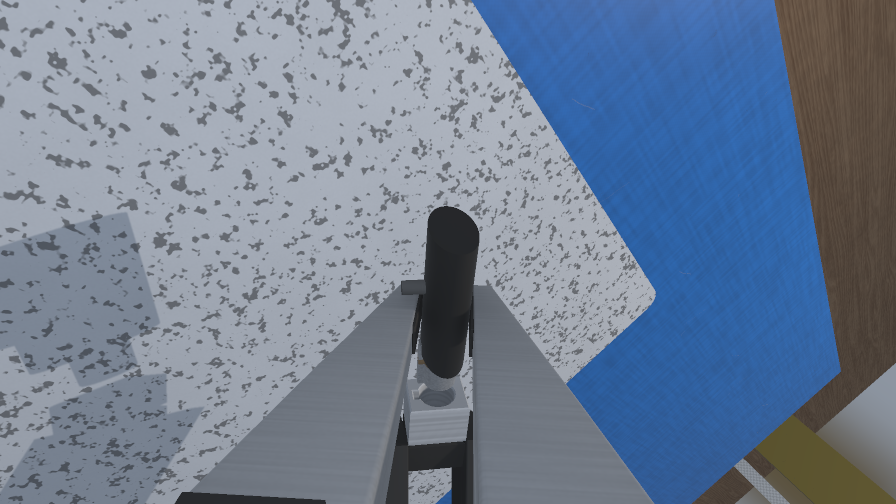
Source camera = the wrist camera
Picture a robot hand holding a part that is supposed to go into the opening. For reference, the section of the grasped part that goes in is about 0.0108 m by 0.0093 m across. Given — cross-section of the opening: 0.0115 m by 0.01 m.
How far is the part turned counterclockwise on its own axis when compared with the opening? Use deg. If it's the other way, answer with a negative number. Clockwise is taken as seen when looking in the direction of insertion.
0

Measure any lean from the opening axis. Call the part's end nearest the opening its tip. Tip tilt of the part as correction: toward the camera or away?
As correction, the tip should be tilted 7° toward the camera.

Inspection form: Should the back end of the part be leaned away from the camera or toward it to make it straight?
The back end should be leaned 7° away from the camera.

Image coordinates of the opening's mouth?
(436, 393)

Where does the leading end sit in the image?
(438, 378)

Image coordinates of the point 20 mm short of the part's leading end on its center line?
(444, 324)

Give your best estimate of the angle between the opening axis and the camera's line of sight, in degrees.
48

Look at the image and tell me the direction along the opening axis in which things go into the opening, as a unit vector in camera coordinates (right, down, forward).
[-0.08, 0.89, 0.45]

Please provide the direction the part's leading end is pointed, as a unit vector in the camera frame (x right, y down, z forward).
[-0.08, 0.83, 0.55]

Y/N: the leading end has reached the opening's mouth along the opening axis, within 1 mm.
No

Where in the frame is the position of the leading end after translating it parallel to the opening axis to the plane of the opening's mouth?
(437, 392)

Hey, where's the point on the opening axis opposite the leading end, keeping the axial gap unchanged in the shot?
(438, 378)
